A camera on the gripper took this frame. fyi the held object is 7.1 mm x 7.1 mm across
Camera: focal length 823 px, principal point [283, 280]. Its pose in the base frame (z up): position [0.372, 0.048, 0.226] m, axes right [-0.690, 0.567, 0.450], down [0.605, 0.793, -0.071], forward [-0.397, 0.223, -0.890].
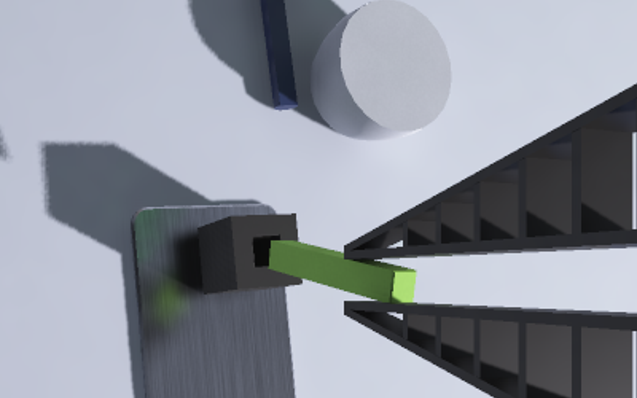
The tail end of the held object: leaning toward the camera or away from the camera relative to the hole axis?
Away

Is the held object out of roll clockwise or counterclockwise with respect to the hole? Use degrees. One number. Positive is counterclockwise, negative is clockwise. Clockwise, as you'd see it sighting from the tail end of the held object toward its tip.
-3

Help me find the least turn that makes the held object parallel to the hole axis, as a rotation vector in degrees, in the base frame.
[18, -1, 0]

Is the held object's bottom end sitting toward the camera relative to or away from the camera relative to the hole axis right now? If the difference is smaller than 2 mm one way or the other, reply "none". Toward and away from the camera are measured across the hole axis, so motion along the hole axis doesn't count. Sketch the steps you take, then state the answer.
Tip at [280, 254], hole at [267, 250]
Gap along the axis ≈ 13.2 mm
Pushed straight in, it lands at [258, 259]
Its miss has a component of 10.8 px toward the camera
Scale that way ≈ 3.35 px/mm
Offset = 10.8 / 3.35 = 3.2 mm
Answer: Toward

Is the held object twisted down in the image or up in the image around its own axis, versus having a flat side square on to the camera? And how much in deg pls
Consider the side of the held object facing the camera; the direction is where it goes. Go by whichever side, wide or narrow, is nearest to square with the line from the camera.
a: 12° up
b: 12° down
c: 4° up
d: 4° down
b

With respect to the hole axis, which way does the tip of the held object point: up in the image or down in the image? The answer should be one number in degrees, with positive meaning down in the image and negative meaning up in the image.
-16

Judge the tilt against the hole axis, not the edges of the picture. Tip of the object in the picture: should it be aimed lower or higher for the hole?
lower

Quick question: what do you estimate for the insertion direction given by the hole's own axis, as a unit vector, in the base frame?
[0.00, 0.00, -1.00]

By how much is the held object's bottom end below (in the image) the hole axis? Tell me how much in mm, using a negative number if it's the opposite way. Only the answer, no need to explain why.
1.7

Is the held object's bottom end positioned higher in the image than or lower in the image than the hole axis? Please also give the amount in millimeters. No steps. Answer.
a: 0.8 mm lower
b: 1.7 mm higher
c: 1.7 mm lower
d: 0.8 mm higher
c

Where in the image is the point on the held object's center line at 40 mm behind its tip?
[389, 283]

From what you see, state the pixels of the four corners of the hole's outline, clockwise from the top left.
[252, 236], [279, 235], [282, 264], [255, 266]

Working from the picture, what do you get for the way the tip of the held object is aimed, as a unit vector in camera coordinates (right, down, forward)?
[-0.59, -0.18, 0.78]

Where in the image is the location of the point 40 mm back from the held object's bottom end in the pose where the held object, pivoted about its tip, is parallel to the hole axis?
[365, 235]
